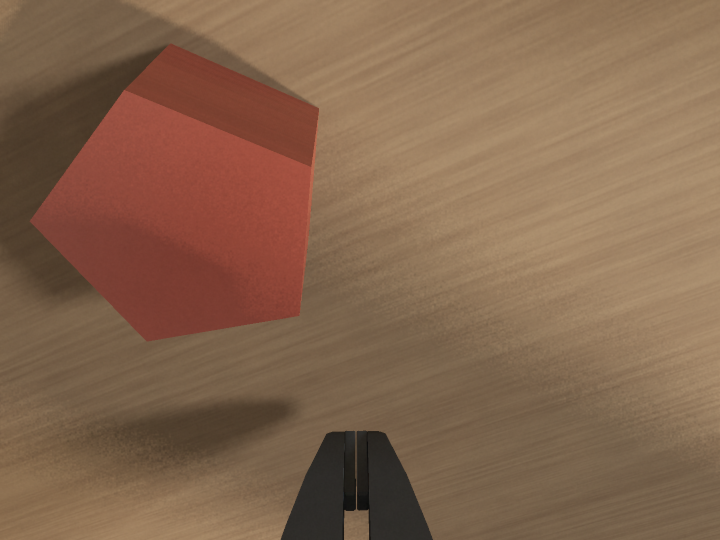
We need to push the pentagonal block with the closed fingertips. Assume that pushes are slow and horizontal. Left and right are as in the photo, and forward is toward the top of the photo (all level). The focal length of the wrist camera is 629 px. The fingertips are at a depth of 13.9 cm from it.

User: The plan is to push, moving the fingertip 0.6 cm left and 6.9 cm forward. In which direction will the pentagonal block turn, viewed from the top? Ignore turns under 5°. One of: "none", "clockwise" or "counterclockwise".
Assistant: counterclockwise

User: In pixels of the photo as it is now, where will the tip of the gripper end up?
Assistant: (315, 139)

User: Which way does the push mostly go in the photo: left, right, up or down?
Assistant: up

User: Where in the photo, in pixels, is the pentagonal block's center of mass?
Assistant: (200, 198)

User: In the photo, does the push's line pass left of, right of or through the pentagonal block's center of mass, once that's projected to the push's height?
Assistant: Right of it

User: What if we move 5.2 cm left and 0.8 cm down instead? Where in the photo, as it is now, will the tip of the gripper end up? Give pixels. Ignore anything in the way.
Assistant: (130, 413)
